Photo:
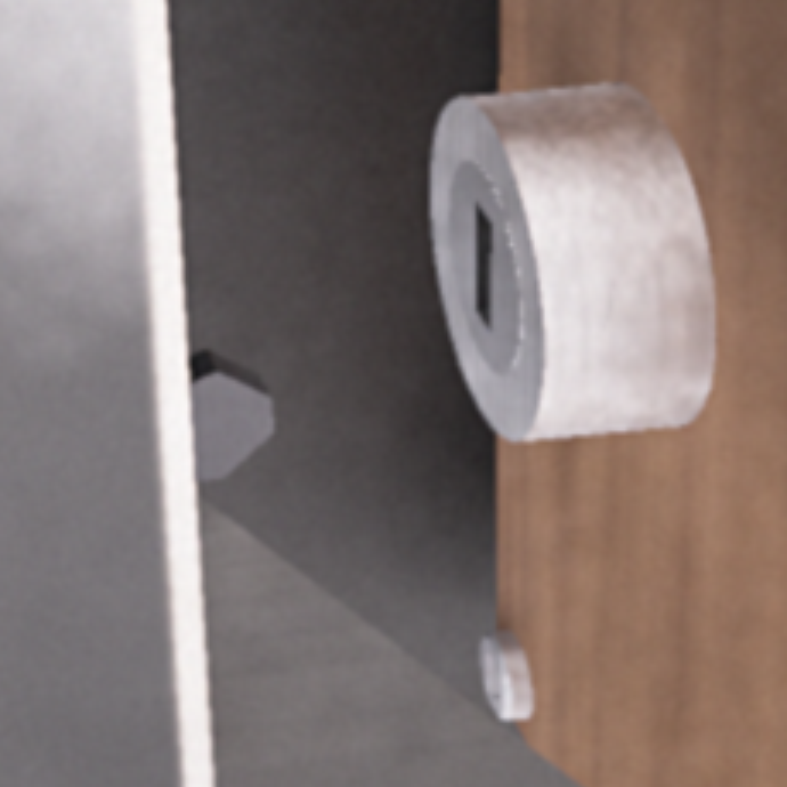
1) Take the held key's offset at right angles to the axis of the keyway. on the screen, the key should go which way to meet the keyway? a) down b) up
b
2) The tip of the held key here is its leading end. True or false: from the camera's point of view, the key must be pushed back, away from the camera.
True
